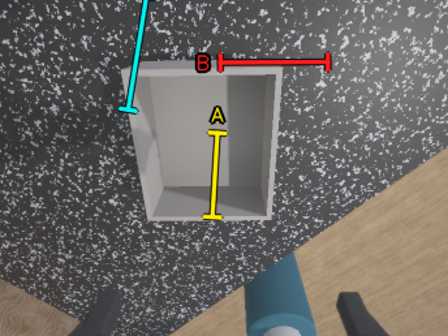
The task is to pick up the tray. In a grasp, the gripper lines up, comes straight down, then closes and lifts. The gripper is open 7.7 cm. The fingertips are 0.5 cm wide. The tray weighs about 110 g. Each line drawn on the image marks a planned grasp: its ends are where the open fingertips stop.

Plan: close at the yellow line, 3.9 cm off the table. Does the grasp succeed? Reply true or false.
true
